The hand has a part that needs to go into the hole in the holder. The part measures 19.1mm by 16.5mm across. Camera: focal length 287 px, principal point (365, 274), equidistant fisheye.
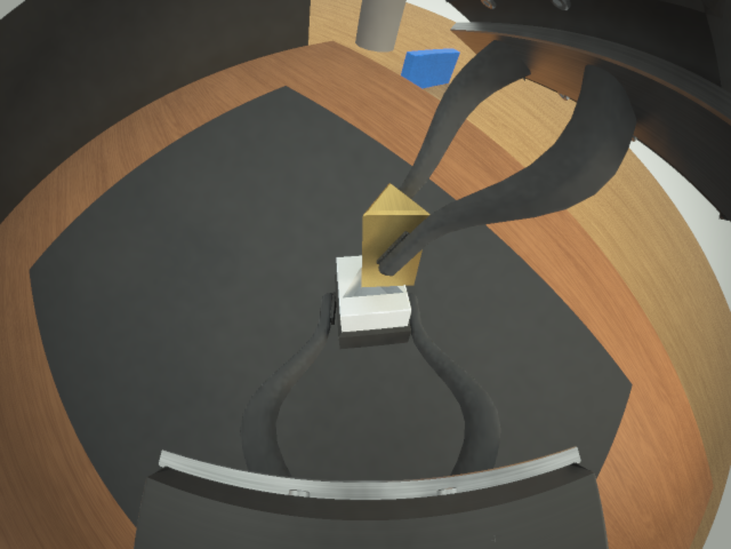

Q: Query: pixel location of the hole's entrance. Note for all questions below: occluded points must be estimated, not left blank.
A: (371, 281)

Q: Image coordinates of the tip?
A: (385, 275)

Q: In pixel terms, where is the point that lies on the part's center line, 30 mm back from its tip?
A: (393, 212)

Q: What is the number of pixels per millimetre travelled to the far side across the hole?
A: 2.0

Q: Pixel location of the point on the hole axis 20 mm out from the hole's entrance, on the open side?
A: (373, 242)

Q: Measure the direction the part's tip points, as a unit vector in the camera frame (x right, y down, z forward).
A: [-0.02, 0.64, 0.77]

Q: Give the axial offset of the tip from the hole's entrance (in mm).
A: 2.6 mm

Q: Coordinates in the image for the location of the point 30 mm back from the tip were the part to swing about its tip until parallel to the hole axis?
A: (392, 210)

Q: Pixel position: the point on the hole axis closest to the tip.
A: (371, 277)

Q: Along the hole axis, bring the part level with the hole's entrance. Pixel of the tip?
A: (385, 280)

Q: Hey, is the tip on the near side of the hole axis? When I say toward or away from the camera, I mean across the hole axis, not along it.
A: no

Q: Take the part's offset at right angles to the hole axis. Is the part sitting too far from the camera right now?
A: Yes

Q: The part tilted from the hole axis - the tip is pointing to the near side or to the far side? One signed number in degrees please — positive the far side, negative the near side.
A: 1

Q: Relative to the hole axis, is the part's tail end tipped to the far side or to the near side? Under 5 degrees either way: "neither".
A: neither

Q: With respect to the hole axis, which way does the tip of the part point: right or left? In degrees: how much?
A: left, 1 degree

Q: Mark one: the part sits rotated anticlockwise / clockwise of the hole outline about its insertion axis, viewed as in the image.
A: clockwise

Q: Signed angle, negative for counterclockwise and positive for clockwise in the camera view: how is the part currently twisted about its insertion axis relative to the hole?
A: 3°
